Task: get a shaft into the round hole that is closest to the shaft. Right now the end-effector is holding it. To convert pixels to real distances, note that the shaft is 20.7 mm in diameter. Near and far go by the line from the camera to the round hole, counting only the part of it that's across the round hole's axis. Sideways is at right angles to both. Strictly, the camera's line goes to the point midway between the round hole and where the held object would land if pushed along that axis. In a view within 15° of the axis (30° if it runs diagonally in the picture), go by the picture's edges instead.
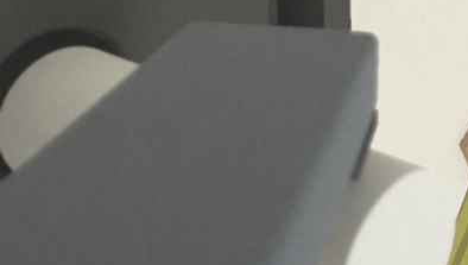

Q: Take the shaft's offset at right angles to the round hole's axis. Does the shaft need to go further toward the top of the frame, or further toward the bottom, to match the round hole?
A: Further toward the top
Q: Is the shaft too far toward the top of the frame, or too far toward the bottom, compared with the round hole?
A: Too far toward the bottom
